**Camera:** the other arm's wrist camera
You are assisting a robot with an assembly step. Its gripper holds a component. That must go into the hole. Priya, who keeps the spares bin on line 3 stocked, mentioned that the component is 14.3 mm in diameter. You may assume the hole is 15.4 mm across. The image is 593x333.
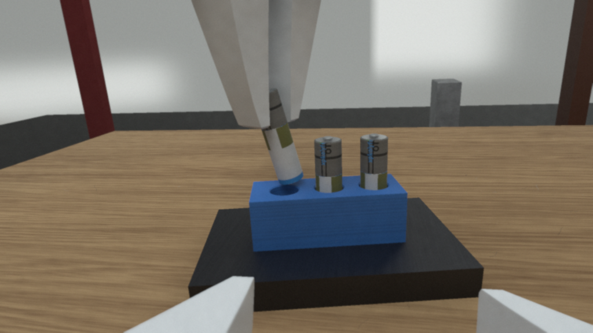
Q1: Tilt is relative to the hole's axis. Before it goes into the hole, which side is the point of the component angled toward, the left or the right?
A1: It's angled toward the right.
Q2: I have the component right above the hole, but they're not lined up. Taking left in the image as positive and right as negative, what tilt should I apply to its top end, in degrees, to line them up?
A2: -13°
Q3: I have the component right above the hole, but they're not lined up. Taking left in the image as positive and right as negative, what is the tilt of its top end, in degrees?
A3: 13°
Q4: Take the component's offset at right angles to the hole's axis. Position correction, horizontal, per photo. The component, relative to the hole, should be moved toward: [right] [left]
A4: Left
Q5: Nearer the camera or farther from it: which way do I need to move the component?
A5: Nearer the camera.
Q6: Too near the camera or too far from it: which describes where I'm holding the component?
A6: Too far from it.
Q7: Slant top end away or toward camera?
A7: away
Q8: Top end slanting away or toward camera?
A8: toward
